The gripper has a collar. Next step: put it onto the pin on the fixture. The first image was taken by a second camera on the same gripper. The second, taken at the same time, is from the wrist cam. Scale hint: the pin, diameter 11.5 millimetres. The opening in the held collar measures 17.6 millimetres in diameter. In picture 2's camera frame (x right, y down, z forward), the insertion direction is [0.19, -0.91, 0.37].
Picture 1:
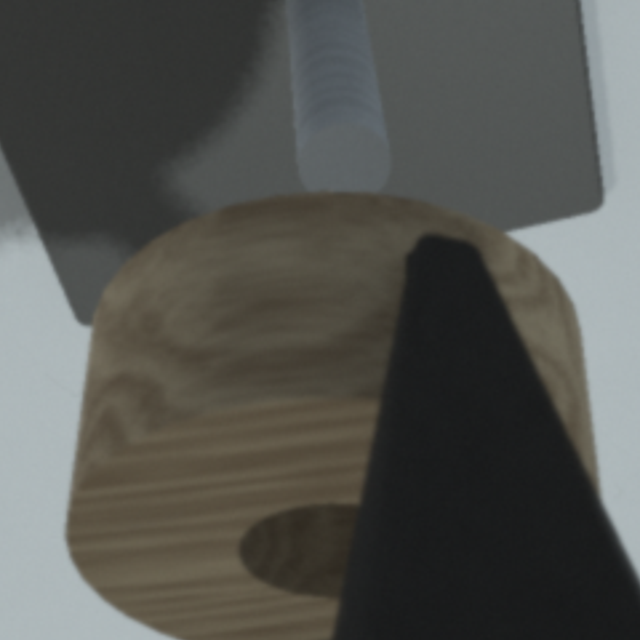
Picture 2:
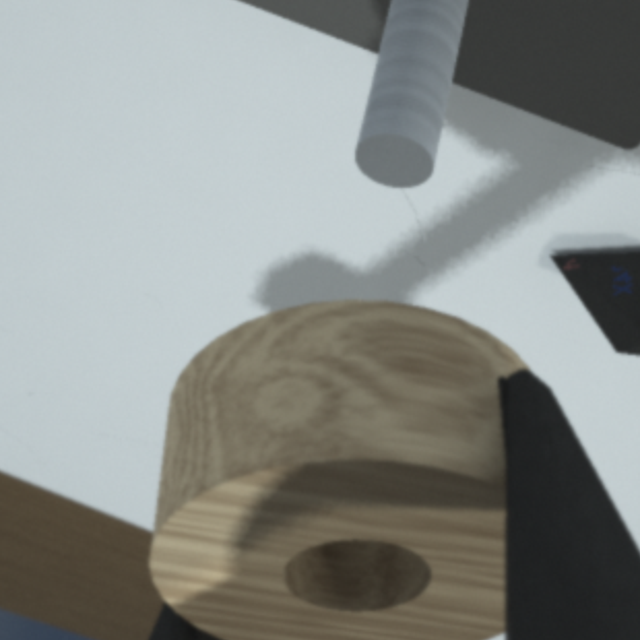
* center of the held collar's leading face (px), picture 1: [336, 360]
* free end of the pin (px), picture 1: [344, 165]
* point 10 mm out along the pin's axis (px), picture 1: [350, 207]
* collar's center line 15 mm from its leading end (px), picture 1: [335, 488]
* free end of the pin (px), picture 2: [394, 162]
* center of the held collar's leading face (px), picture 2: [356, 428]
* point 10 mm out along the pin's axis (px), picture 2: [381, 219]
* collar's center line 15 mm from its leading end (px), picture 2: [356, 527]
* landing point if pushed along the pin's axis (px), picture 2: [410, 175]
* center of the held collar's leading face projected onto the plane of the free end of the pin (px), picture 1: [317, 160]
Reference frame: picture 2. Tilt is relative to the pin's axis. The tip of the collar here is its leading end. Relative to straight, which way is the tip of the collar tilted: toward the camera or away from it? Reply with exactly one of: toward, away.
away
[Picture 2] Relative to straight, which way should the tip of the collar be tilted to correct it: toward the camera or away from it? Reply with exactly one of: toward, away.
toward
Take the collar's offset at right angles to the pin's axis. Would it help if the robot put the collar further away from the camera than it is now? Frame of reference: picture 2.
No
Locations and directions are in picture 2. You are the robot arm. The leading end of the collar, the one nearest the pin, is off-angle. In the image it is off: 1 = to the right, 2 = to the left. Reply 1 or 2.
2
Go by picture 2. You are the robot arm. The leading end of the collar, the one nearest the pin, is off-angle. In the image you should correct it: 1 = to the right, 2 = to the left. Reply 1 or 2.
1
